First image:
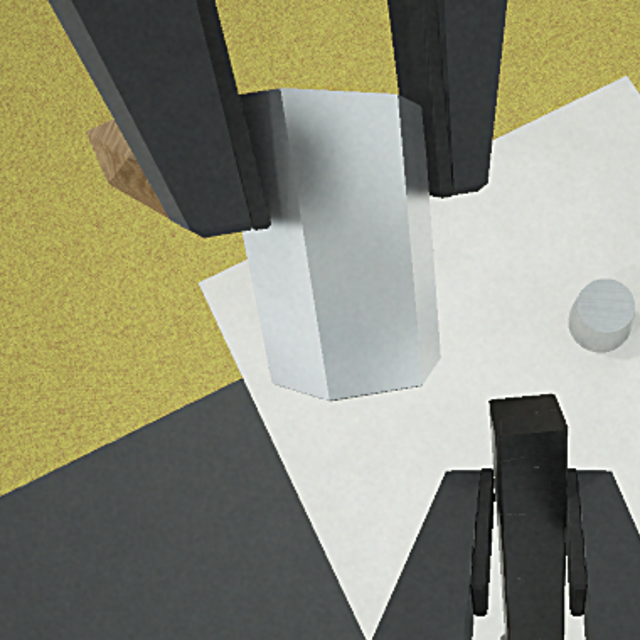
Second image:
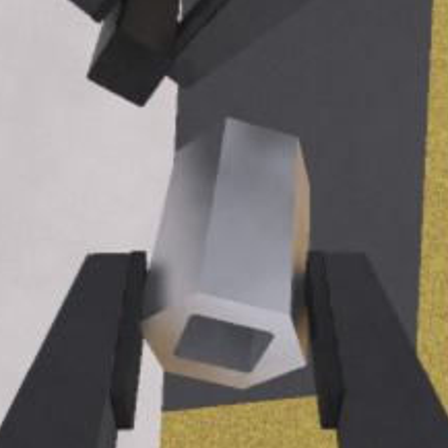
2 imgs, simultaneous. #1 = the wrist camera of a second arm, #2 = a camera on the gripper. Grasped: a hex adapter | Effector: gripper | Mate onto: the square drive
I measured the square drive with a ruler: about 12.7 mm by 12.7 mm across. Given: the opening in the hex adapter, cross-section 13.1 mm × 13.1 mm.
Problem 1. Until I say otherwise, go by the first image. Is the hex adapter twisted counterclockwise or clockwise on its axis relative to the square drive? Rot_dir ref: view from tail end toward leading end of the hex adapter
Counterclockwise
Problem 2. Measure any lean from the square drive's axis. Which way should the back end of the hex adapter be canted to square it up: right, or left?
It should be canted left.
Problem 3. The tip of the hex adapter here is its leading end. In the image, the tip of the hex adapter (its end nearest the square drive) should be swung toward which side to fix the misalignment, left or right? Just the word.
right
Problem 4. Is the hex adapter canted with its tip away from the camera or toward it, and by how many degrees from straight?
Tip toward the camera, 8°
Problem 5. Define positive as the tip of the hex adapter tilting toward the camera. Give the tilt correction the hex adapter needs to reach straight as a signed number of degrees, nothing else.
-8
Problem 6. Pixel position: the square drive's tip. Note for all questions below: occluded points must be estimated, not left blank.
(526, 413)
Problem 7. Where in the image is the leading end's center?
(361, 371)
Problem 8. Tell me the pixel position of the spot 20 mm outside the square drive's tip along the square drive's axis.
(523, 307)
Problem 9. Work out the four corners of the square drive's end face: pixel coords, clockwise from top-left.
(488, 399), (554, 393), (569, 429), (495, 437)
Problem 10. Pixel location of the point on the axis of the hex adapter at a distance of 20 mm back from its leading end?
(345, 245)
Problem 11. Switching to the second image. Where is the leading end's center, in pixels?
(244, 169)
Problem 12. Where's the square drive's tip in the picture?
(129, 70)
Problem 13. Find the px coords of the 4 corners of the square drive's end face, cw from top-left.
(116, 28), (175, 62), (142, 108), (84, 78)
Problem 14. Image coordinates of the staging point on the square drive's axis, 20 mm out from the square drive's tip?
(117, 129)
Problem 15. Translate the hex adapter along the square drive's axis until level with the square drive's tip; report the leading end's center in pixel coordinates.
(242, 137)
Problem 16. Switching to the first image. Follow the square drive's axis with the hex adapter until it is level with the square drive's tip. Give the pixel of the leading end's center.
(372, 425)
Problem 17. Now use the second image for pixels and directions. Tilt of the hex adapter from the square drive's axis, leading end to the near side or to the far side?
Near side
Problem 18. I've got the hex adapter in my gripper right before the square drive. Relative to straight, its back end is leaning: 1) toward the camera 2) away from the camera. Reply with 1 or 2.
2
